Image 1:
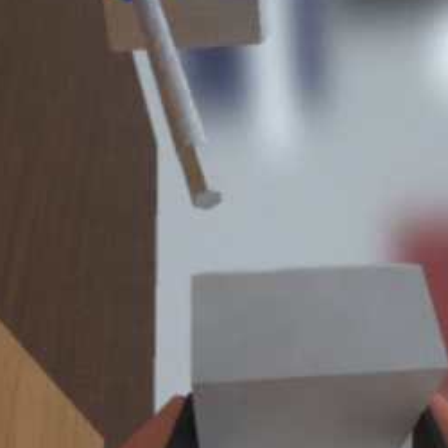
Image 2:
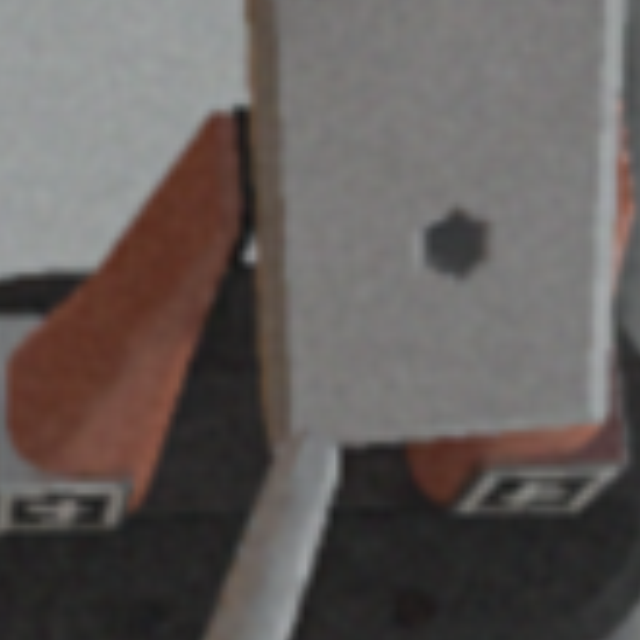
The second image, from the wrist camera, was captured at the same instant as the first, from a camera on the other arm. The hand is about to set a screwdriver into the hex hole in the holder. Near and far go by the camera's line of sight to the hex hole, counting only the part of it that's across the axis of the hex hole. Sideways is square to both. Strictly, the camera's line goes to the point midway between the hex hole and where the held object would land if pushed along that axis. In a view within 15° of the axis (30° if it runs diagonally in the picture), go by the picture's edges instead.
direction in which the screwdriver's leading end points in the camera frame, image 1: [0.31, 0.77, -0.57]
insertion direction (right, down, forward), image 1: [0.10, 0.78, -0.61]
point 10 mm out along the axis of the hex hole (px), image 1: [296, 275]
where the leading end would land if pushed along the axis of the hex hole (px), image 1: [210, 292]
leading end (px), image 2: [309, 456]
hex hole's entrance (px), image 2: [453, 246]
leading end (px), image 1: [208, 200]
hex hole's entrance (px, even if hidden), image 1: [303, 329]
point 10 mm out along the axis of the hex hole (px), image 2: [471, 281]
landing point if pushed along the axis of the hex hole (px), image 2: [294, 385]
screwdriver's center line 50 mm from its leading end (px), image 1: [149, 15]
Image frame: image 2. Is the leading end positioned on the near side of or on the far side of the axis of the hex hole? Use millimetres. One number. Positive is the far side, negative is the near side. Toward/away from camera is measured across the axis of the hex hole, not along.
6.8
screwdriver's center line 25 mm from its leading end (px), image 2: [261, 595]
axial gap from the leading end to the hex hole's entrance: 16.6 mm
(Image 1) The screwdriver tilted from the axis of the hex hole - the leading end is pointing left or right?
right
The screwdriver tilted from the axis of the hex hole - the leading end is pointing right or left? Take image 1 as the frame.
right
